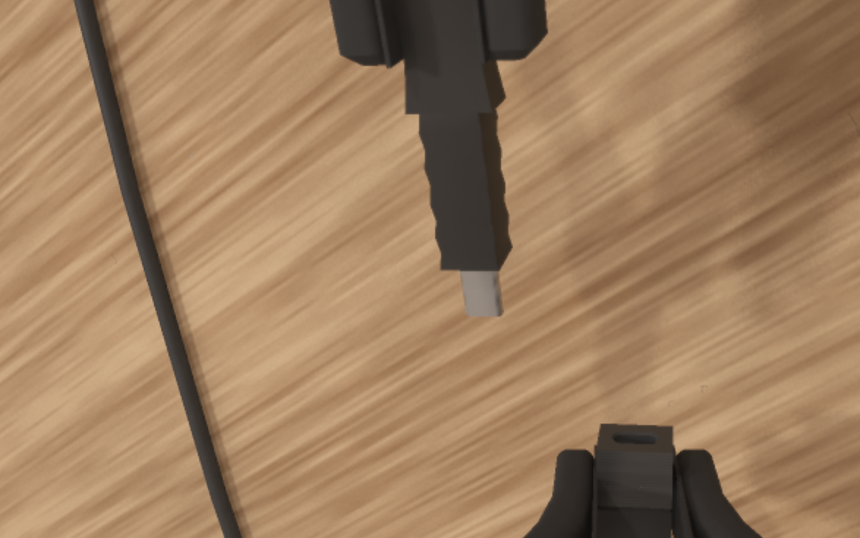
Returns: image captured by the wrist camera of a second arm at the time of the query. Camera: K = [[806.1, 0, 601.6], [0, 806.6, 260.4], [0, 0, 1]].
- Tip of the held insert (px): x=484, y=313
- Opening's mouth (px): x=635, y=437
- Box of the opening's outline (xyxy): [614, 432, 656, 443]
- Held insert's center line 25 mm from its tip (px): x=467, y=185
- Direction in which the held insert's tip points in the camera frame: [0.05, 0.90, 0.44]
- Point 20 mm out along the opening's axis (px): x=635, y=341
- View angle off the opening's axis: 57.8 deg
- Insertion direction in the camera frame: [0.01, 0.94, 0.34]
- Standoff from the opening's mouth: 0.0243 m
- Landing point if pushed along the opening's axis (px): x=492, y=429
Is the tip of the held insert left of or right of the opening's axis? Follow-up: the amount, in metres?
Left, 0.0272 m
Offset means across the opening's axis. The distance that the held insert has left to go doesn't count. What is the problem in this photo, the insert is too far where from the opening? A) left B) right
A
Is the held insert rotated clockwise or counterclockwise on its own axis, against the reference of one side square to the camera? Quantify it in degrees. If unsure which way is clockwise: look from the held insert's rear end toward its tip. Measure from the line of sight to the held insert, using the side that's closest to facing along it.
Clockwise, 19.1 deg
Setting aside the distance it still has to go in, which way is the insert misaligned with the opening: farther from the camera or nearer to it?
Farther
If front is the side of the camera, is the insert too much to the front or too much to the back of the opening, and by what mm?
Too much to the back, 5.4 mm.
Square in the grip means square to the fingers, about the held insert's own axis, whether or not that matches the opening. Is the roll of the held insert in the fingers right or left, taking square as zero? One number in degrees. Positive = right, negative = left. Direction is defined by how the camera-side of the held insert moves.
-2.9
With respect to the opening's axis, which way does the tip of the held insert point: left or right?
Right
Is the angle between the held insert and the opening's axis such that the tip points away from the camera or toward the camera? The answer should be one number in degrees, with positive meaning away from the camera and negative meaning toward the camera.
5.9
